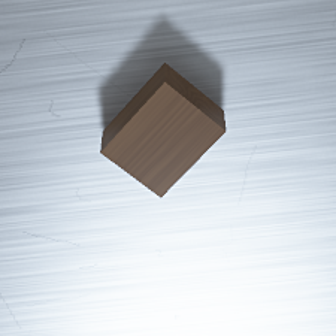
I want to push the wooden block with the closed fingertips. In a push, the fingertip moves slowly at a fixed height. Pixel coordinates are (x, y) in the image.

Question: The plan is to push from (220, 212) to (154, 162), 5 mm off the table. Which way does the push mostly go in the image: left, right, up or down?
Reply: left

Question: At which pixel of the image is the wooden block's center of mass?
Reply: (162, 131)

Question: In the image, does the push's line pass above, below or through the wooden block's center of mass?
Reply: Below it

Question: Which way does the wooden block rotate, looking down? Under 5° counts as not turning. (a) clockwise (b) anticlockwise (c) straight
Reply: a
